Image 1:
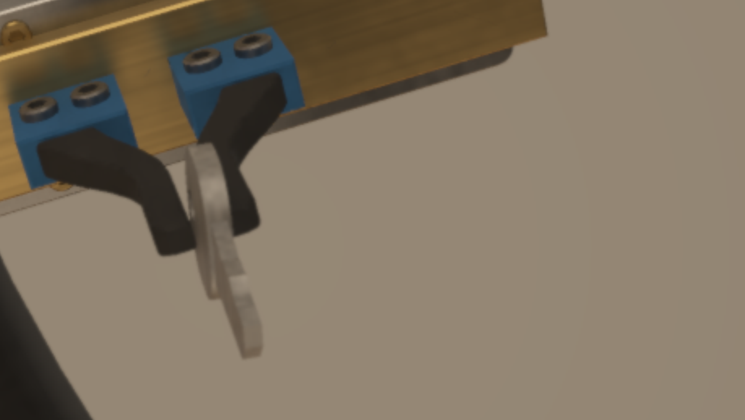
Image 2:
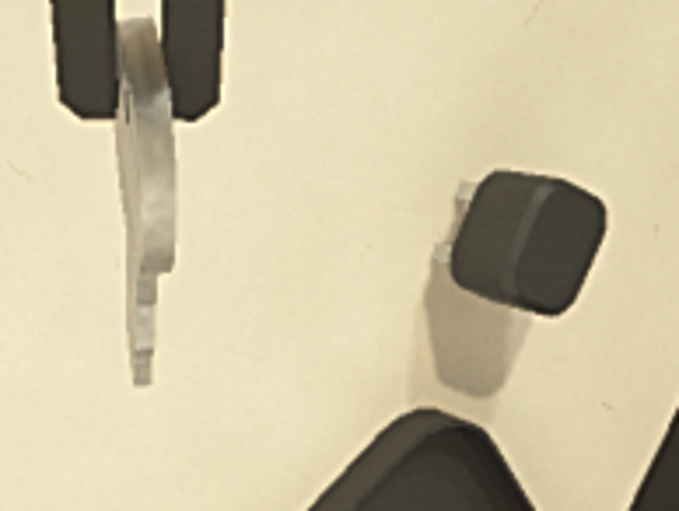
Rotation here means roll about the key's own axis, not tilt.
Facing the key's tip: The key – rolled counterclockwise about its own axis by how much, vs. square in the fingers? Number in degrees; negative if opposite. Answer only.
-9.2

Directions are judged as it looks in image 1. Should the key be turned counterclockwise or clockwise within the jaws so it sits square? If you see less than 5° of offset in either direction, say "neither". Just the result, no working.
counterclockwise

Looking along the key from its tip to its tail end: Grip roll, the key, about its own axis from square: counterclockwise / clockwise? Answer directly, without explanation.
clockwise
